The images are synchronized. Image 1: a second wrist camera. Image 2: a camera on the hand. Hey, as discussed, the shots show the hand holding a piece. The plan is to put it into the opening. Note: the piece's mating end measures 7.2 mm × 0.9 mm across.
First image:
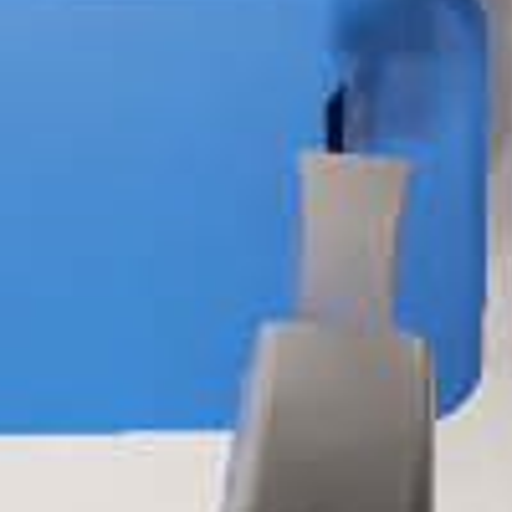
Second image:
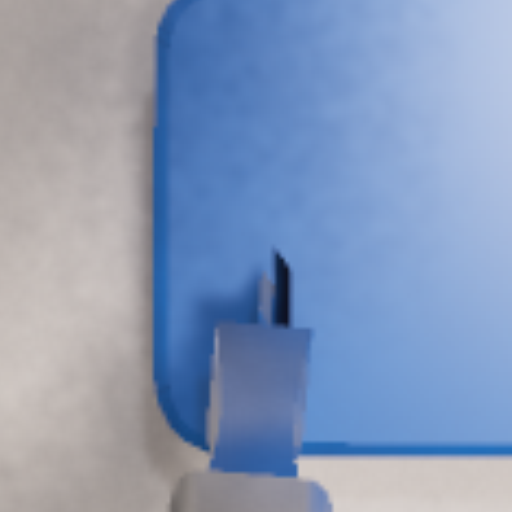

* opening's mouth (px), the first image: (336, 134)
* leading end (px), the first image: (355, 139)
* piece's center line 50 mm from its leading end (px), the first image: (330, 466)
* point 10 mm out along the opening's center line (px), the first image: (336, 216)
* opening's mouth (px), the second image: (282, 299)
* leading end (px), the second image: (264, 311)
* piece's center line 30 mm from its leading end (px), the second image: (253, 461)
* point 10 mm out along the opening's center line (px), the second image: (276, 314)
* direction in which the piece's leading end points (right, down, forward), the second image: [0.00, -0.25, 0.97]
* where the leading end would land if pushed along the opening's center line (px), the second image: (266, 308)
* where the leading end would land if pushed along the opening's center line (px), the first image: (355, 125)

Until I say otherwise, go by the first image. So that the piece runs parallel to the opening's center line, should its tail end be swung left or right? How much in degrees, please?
right, 1.7 degrees

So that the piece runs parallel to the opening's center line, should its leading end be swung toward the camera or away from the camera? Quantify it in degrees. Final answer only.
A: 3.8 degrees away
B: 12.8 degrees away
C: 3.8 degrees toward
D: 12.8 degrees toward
D

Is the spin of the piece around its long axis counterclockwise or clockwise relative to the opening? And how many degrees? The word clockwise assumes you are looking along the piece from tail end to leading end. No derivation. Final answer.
clockwise, 5.1 degrees

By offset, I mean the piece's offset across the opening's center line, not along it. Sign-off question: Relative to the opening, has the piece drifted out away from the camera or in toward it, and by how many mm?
In toward the camera, 0.7 mm

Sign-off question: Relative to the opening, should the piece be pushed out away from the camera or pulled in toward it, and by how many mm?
Out away from the camera, 0.7 mm
